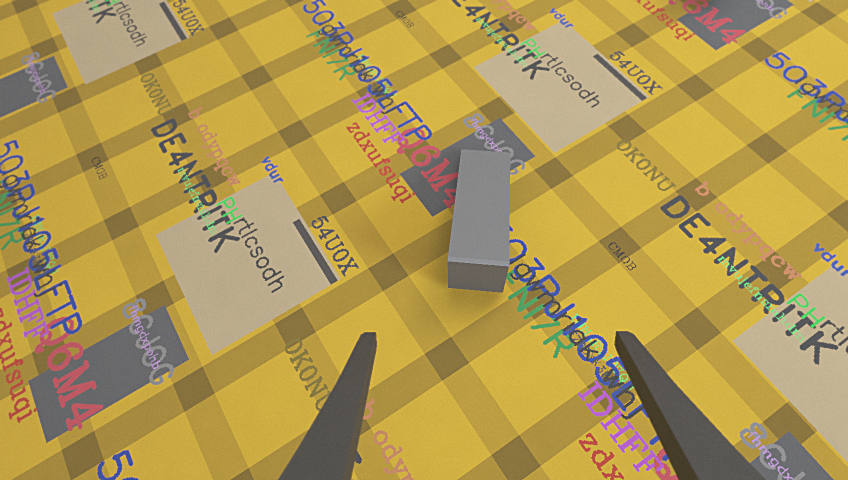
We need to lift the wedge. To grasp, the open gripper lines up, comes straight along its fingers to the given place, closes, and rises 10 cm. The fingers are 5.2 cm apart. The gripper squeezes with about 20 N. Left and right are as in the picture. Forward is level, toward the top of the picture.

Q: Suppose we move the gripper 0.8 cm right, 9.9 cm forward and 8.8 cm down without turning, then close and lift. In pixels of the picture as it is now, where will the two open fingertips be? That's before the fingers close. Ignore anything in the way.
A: (426, 179) and (543, 177)

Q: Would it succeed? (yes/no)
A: yes

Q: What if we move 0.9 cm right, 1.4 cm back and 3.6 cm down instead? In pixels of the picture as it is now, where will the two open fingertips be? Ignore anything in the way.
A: (423, 428) and (621, 429)

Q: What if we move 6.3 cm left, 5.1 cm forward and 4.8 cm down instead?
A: (216, 237) and (366, 235)
